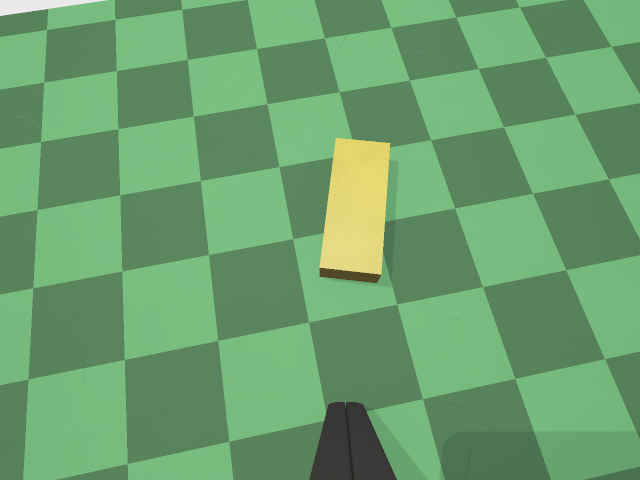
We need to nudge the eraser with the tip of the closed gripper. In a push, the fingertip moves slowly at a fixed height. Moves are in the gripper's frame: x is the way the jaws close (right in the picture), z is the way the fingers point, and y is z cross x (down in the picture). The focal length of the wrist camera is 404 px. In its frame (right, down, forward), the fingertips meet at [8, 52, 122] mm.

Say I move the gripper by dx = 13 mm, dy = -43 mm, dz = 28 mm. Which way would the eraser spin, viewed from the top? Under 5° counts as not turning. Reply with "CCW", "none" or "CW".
CCW
